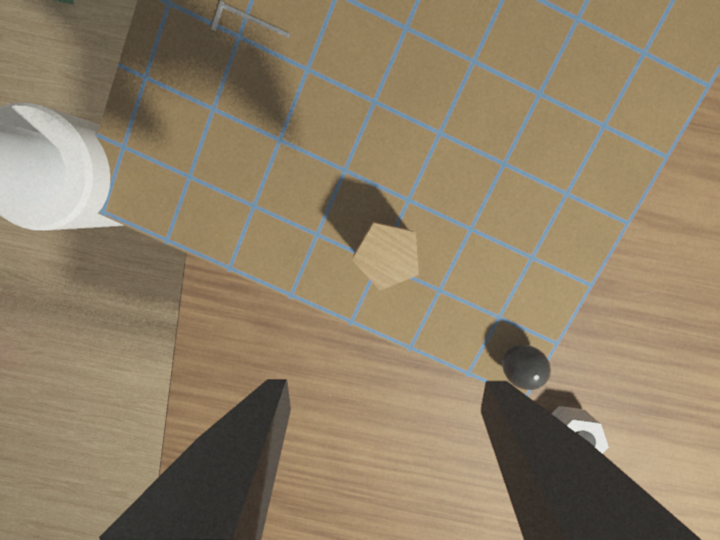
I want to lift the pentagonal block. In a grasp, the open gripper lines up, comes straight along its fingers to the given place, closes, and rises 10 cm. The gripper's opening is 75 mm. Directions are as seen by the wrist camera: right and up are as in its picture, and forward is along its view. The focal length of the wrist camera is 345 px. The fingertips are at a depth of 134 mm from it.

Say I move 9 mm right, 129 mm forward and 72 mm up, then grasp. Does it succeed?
Yes.

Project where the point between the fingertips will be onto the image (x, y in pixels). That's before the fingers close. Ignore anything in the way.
(384, 238)

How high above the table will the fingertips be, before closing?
9 mm

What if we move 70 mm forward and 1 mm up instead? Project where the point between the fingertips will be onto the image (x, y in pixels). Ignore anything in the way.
(376, 350)

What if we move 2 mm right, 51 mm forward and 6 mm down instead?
(381, 371)

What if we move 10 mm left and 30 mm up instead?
(359, 317)
